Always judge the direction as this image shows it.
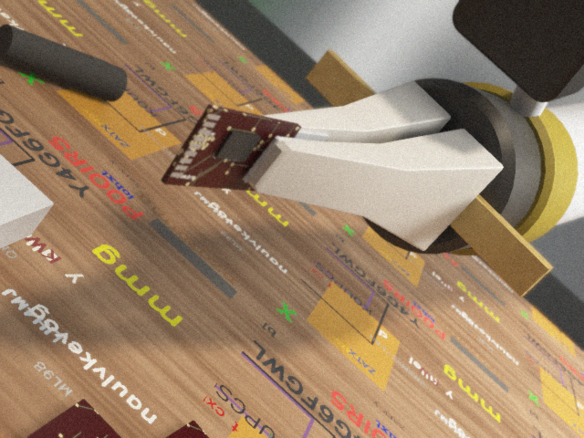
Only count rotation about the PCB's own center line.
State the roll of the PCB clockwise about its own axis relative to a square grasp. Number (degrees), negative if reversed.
-4
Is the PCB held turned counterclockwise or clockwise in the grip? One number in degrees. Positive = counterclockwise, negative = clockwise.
4
